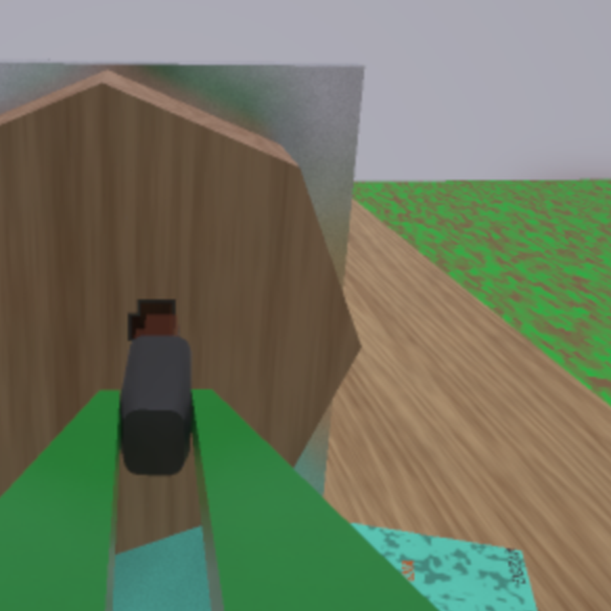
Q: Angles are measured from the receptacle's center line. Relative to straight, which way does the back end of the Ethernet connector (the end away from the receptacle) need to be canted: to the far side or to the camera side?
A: Far side

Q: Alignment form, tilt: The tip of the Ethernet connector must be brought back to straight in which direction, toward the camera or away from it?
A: The tip must be brought back 2.8° toward the camera.

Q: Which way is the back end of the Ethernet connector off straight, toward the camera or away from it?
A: Toward the camera, by 2.8°.

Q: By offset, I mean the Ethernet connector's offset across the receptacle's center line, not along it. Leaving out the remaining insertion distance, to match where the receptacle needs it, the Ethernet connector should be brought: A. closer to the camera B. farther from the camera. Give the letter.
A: B

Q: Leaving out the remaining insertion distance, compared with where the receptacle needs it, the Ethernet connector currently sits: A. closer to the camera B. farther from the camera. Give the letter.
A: A

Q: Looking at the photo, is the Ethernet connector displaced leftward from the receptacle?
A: No

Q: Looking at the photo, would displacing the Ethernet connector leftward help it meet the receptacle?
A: Yes

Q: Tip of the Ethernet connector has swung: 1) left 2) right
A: 2
